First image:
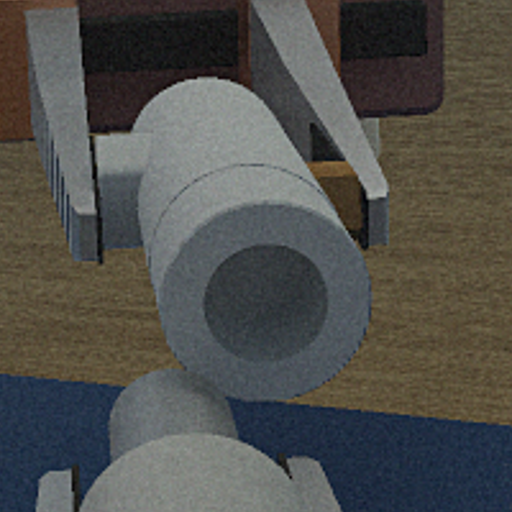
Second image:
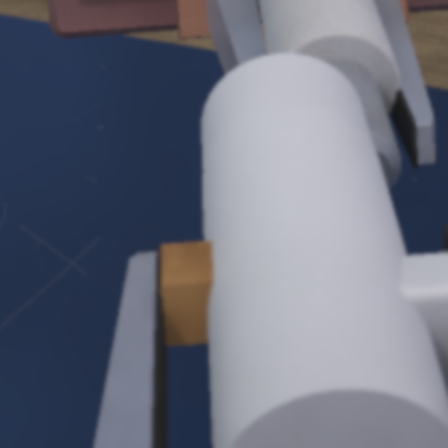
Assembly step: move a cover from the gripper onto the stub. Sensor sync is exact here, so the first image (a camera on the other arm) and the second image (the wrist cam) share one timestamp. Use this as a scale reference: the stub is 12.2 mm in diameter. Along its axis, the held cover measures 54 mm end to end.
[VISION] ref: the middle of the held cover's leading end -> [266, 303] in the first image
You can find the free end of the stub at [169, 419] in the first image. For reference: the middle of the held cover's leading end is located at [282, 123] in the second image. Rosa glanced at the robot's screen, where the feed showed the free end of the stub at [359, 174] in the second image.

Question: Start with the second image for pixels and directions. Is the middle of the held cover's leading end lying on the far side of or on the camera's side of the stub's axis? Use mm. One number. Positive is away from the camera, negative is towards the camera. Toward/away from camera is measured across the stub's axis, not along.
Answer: -11.9

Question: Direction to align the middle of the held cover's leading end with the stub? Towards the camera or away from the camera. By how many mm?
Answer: 11.9 mm away

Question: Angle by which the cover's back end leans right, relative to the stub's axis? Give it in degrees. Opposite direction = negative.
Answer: 0

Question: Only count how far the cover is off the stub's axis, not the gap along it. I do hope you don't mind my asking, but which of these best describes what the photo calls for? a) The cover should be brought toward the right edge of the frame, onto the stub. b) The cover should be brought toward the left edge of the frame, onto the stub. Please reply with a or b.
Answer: a

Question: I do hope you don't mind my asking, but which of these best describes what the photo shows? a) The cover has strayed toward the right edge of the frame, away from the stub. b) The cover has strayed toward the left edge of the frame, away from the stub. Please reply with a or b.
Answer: b
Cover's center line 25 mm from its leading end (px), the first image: [233, 222]
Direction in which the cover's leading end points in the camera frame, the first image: [0.02, 0.17, -0.98]
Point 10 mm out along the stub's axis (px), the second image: [371, 222]
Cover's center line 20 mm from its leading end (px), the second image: [298, 223]
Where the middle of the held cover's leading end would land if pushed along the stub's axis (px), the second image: [280, 113]
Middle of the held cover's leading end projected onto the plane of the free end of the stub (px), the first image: [269, 312]
